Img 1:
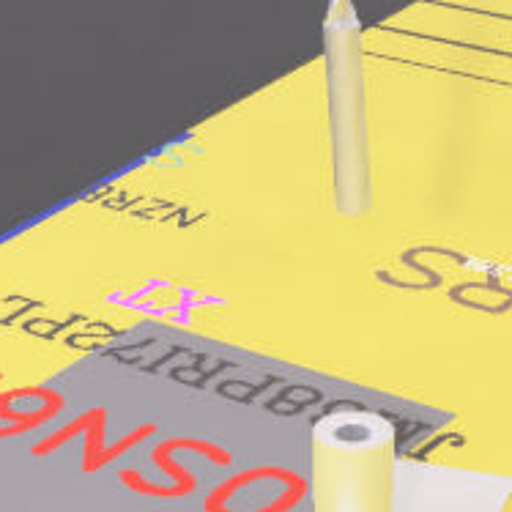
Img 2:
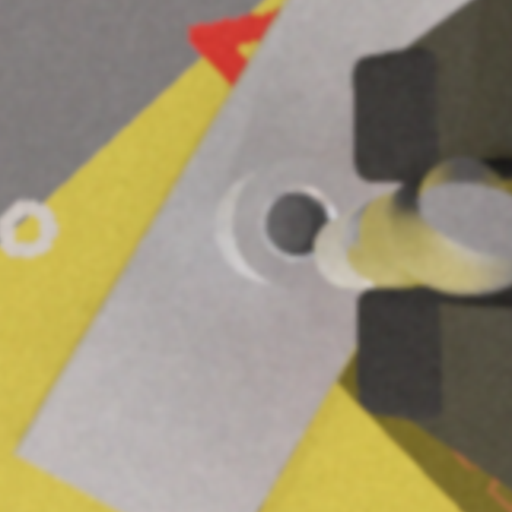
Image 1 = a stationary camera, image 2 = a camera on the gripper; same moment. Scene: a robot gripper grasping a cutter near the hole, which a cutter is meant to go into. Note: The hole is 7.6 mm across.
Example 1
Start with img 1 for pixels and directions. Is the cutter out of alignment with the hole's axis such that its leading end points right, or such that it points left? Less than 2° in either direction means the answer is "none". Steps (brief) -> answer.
Leading end at (354, 209)
30 mm back along its center line: (343, 58)
If it were straight, that would be at (353, 58)
The difference has a component of 9.9 px left
At about 5.64 px/mm, that's 9.9 / 5.64 = 1.8 mm
Its rear end leans asin(1.8 / 30) = 3° that way, so its leading end points right
=> Right
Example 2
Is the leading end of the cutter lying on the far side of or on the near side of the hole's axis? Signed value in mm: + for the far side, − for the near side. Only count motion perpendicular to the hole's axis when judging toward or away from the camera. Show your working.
Leading end at (354, 209), hole at (353, 430)
Gap along the axis ≈ 48.1 mm
Pushed straight in, it lands at (355, 437)
Its miss has a component of 7.3 px to the near side
Scale that way ≈ 2.54 px/mm
Offset = 7.3 / 2.54 = 2.9 mm
=> -2.9
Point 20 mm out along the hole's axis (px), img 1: (352, 338)
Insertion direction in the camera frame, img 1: [0.08, 0.91, 0.41]
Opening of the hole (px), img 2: (298, 223)
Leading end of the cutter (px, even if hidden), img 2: (350, 251)
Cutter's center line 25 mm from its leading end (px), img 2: (374, 246)
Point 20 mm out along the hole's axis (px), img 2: (317, 222)
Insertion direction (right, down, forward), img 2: [-0.18, 0.00, 0.98]
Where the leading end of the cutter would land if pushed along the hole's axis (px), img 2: (297, 248)
